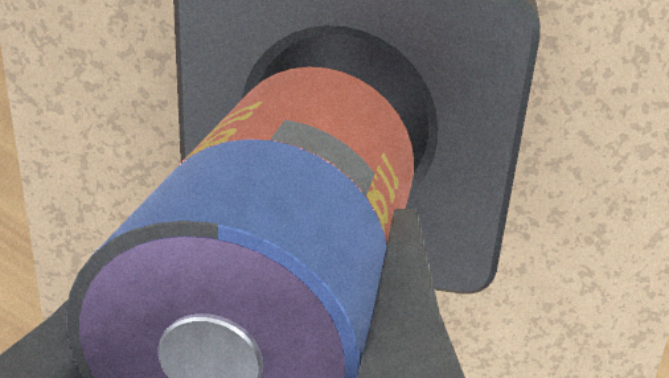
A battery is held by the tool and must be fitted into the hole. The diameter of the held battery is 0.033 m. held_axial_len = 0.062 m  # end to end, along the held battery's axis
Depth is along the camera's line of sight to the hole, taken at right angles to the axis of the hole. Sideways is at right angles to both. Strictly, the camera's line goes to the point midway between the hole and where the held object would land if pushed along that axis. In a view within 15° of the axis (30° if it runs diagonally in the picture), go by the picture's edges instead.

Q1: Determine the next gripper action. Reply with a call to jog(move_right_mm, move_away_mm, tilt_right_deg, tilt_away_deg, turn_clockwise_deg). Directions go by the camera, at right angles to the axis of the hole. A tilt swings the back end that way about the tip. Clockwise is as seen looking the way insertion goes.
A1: jog(0.0, 0.0, 0, 0, 0)
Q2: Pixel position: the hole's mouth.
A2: (339, 127)
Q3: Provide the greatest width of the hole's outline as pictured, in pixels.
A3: 183 px
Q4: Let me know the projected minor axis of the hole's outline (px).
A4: 165 px
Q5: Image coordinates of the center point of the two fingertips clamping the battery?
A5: (287, 224)
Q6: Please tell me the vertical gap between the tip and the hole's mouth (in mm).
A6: 17.6 mm
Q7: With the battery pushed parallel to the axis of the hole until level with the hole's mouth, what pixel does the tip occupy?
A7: (339, 127)
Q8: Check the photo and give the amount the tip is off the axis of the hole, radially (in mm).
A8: 0.0 mm
